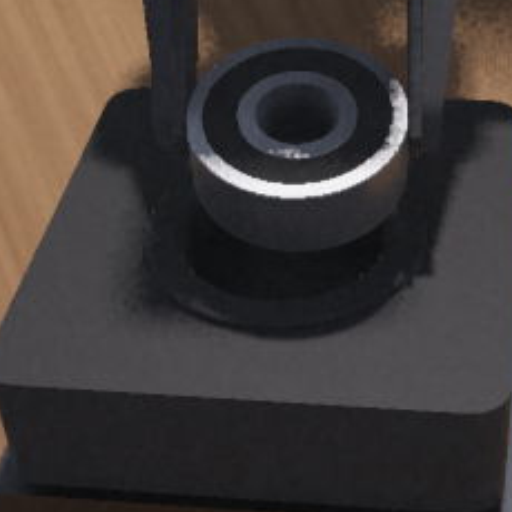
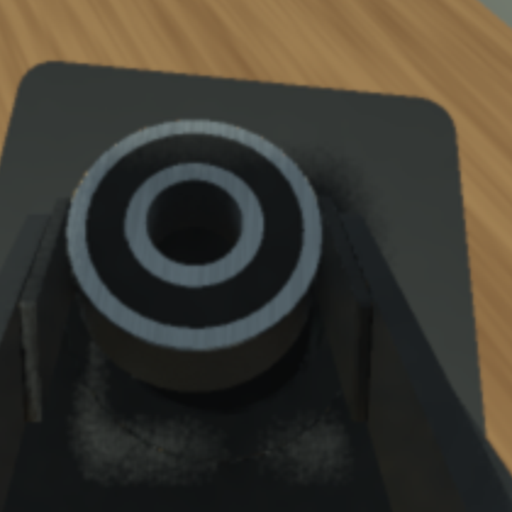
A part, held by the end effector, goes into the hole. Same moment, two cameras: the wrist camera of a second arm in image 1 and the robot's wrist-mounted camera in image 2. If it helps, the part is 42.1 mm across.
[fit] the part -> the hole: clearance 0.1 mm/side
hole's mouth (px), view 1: (284, 230)
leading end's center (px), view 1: (300, 168)
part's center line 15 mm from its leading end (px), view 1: (297, 113)
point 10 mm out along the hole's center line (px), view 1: (280, 190)
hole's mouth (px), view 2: (214, 286)
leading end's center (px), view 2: (194, 267)
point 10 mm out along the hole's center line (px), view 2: (216, 272)
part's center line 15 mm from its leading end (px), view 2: (194, 221)
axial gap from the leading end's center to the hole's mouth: 14.8 mm
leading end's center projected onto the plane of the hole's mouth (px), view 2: (192, 289)
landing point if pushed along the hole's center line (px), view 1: (304, 228)

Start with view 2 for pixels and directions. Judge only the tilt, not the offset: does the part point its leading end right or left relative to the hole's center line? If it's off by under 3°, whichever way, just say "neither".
neither

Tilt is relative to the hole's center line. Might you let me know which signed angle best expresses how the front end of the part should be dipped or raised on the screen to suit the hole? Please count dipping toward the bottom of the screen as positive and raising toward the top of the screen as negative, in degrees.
-13°

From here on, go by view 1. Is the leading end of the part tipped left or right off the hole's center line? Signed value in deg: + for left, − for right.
0
